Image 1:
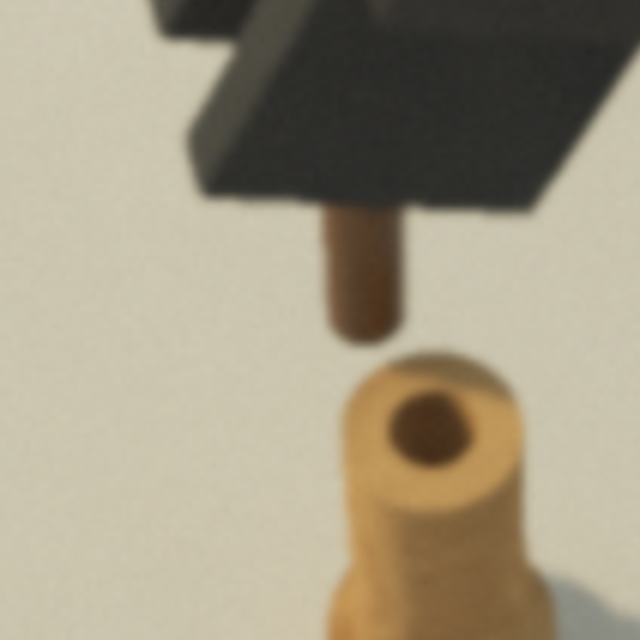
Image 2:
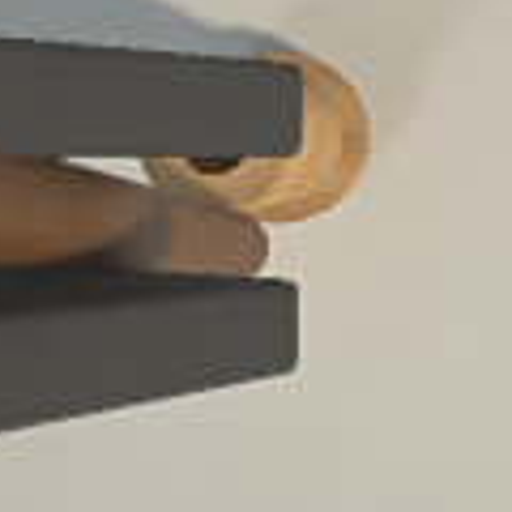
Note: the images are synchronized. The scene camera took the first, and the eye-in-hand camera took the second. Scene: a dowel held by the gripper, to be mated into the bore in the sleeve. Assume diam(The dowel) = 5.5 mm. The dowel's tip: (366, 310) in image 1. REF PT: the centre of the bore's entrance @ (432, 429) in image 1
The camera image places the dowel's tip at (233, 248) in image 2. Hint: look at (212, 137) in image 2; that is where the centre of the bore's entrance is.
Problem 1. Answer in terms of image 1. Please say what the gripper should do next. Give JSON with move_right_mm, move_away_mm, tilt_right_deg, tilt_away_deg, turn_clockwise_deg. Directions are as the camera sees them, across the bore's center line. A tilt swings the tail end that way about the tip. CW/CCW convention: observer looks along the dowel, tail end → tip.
{"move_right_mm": 3.9, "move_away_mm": -7.9, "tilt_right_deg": -1, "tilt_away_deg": 6, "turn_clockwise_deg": 0}
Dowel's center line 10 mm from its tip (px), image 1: (363, 239)
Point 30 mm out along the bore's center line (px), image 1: (419, 167)
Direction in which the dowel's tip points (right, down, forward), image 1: [-0.06, 0.51, 0.86]
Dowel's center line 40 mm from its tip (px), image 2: (63, 215)
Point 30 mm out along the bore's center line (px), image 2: (91, 135)
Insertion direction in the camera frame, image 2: [0.05, 0.04, 1.00]
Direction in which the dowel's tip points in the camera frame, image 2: [0.04, 0.14, 0.99]
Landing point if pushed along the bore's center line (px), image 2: (240, 245)
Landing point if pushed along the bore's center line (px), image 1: (367, 331)
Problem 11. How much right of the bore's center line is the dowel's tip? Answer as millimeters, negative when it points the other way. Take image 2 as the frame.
+2.2
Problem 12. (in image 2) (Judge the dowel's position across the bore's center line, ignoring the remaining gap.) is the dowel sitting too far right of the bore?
yes
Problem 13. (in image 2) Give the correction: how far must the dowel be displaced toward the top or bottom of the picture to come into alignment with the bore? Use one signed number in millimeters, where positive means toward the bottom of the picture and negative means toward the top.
-8.5 mm
